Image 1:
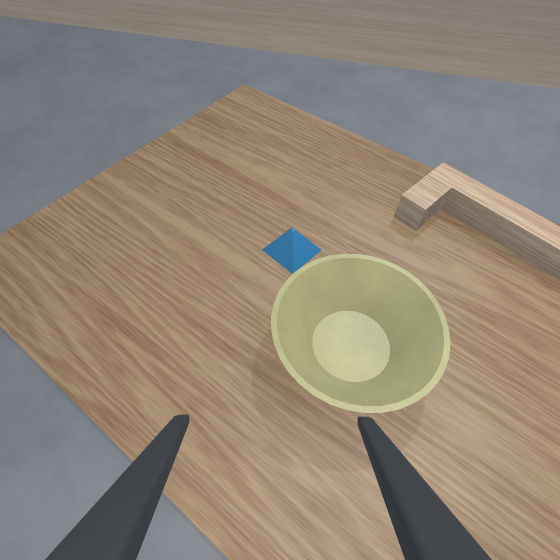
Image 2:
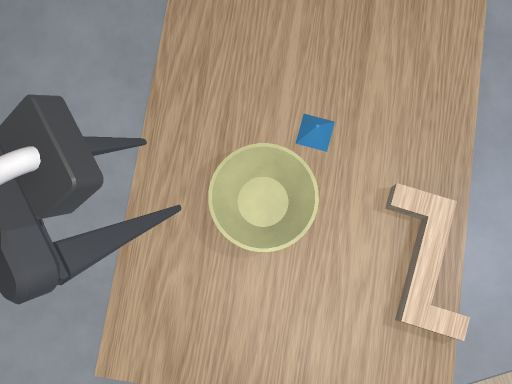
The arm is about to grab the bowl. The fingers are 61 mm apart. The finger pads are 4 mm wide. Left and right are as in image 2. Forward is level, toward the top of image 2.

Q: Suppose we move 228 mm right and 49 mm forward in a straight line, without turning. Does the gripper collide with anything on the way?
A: No
